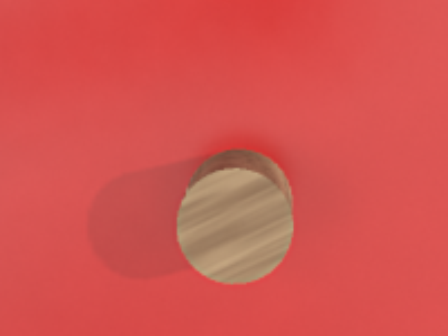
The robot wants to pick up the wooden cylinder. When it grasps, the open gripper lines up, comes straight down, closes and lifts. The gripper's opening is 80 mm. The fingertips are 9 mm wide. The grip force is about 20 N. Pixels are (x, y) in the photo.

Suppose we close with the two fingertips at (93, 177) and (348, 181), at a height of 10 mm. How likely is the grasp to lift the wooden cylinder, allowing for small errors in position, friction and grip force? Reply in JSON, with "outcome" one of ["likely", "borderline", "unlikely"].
{"outcome": "borderline"}
